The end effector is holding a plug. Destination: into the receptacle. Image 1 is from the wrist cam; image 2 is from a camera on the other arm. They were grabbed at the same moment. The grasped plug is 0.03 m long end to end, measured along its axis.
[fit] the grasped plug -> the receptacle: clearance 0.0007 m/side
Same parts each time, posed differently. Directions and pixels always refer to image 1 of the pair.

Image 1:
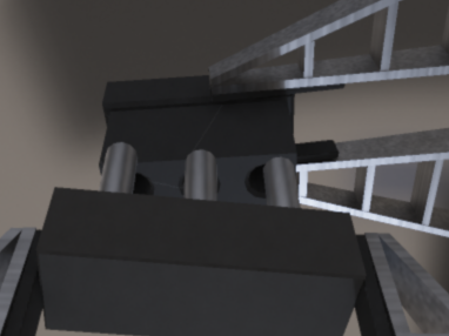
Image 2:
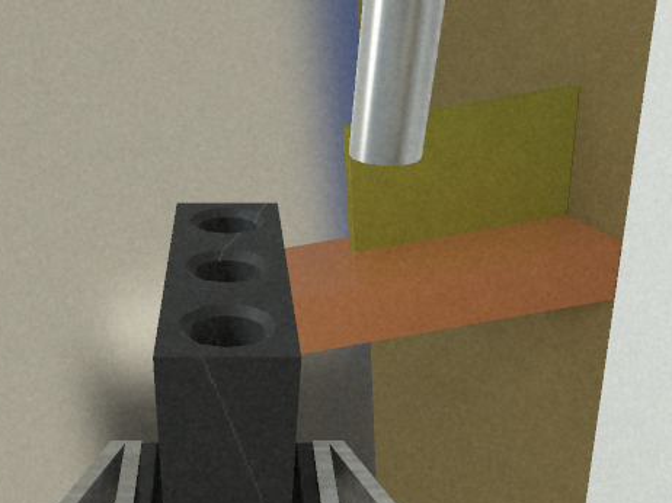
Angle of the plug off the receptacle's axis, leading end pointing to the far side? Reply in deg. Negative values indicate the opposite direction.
0

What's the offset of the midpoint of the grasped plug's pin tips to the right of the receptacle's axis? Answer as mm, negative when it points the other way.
+0.2

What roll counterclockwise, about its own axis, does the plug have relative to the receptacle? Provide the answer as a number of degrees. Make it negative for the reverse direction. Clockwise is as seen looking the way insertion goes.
-10

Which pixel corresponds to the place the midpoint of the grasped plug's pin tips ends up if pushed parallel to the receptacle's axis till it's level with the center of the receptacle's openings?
(201, 121)

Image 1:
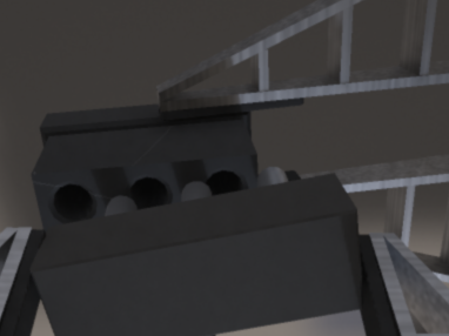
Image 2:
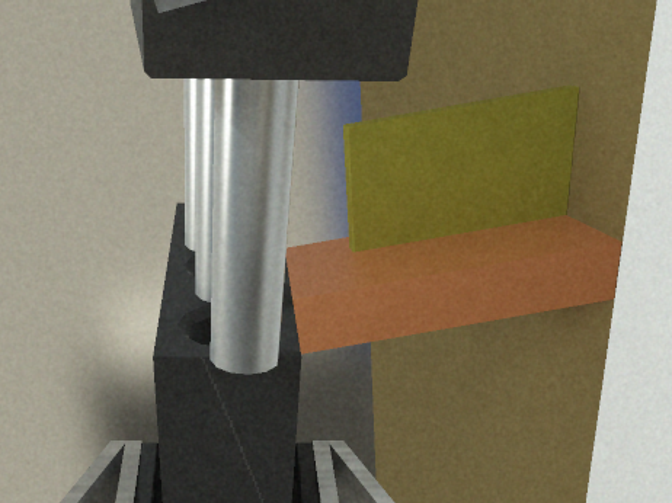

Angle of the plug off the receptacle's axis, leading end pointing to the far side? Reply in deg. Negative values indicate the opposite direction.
+2

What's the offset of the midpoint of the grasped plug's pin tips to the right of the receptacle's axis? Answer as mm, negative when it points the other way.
+7.5

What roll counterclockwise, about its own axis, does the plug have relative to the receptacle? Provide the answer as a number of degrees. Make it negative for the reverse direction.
+7

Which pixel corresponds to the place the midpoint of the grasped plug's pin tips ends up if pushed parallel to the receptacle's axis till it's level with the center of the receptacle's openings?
(196, 194)

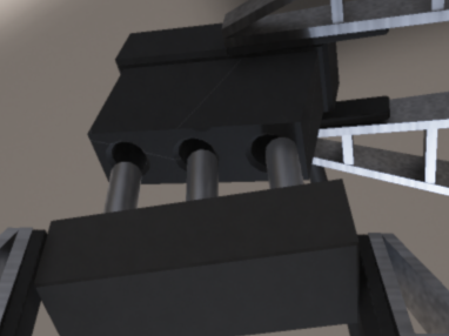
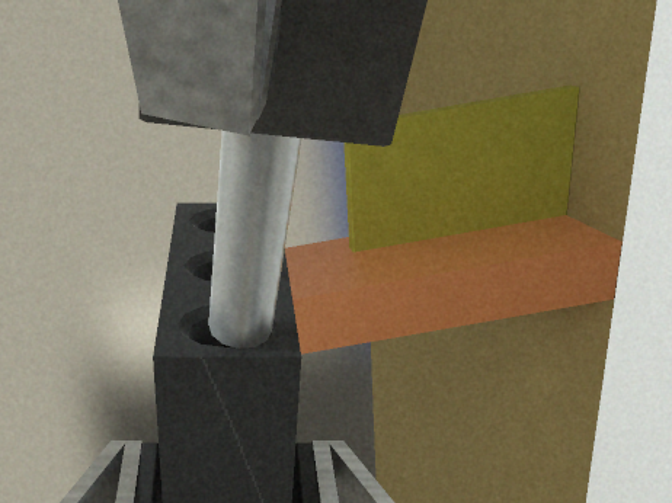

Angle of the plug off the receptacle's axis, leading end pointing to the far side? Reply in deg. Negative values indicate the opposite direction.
+11

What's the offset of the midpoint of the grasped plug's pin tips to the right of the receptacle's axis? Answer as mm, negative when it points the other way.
+1.3

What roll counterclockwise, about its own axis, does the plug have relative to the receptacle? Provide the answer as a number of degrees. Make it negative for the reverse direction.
-3

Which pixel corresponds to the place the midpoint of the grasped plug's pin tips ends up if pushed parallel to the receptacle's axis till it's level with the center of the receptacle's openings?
(208, 147)
